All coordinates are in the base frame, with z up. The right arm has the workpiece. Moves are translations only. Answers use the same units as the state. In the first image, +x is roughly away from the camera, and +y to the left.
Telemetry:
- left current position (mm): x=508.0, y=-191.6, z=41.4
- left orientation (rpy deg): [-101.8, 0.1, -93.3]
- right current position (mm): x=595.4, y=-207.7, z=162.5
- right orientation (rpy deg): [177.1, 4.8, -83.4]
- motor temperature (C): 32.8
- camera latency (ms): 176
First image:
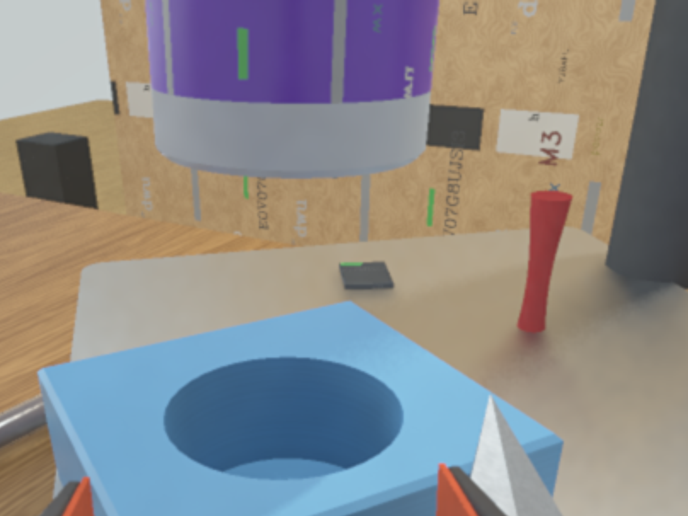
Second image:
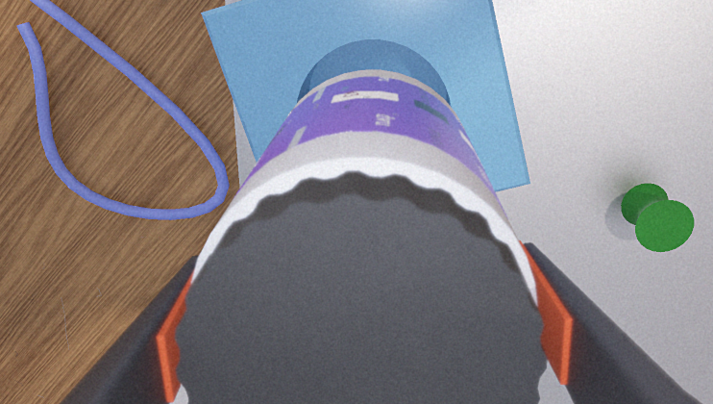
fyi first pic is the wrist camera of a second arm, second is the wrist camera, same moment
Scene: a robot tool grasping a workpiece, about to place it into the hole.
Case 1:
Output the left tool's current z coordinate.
41.4
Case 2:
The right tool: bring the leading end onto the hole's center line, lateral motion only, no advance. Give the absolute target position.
x=592.8, y=-204.3, z=162.5
